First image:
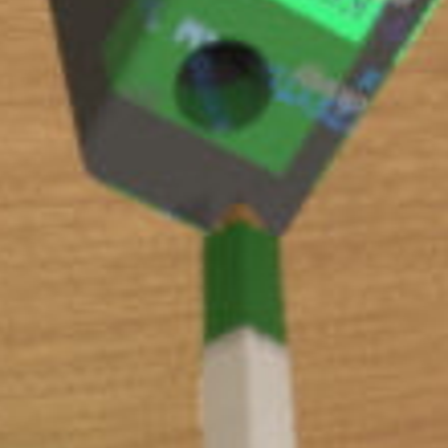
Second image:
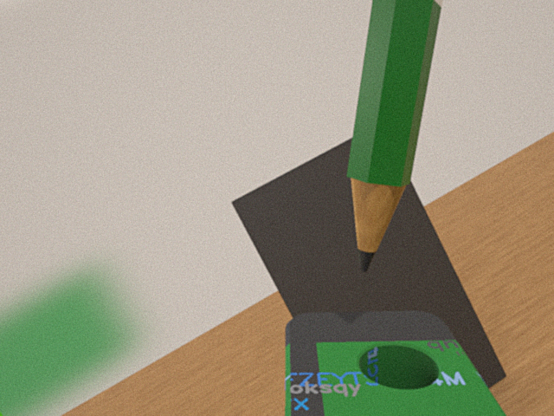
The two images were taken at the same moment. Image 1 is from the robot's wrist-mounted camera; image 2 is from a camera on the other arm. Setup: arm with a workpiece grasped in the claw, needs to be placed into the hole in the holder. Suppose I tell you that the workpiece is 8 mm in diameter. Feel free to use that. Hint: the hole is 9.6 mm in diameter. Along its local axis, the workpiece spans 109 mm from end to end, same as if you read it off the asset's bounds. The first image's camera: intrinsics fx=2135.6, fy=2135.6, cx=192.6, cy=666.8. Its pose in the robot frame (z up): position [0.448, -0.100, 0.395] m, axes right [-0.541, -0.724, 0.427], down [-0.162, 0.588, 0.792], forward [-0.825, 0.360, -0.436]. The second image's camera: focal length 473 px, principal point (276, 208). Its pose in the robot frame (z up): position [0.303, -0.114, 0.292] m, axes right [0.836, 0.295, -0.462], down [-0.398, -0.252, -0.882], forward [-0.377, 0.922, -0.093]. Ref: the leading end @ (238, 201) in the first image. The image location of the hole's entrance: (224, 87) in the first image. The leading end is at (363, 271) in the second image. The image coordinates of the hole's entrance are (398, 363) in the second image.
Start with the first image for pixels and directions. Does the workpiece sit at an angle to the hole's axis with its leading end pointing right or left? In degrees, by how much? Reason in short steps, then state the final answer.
Leading end at (238, 201)
30 mm back along its center line: (244, 354)
If it were straight, that would be at (291, 367)
The difference has a component of 40.8 px left
At about 12.0 px/mm, that's 40.8 / 12.0 = 3.4 mm
Its back end leans asin(3.4 / 30) = 7° that way, so its leading end points right
=> 7° right
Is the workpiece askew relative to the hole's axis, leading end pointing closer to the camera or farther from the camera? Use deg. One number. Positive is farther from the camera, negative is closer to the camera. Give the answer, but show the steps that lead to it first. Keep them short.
Leading end at (238, 201)
30 mm back along its center line: (244, 354)
If it were straight, that would be at (291, 367)
The difference has a component of 26.3 px closer to the camera
At about 10.12 px/mm, that's 26.3 / 10.12 = 2.6 mm
Its back end leans asin(2.6 / 30) = 5° that way, so its leading end points farther from the camera
=> 5
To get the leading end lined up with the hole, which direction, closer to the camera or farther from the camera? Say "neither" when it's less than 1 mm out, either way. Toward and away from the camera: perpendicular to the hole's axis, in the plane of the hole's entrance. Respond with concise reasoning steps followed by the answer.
The first image: leading end at (238, 201), hole at (224, 87)
The second image: leading end at (363, 271), hole at (398, 363)
Let g be the gap along the axis, d the offset away from the first image's camera, and s the offset to the right in the first image
s ≈ -2.2 mm
In the first image it looks 10.2 mm out along the axis: 0.44 g + 0.9 d + 0.01 s = 10.2
In the second image it looks 11.0 mm out along the axis: 0.84 g + 0.25 d - 0.48 s = 11.0
Solving: g = 9.9 mm, d = 6.5 mm
=> closer
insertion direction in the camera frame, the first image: [-0.13, -0.63, 0.76]
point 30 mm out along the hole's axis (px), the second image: (408, 117)
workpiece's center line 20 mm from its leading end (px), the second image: (388, 116)
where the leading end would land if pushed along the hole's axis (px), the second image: (362, 339)
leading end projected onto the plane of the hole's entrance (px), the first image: (222, 154)
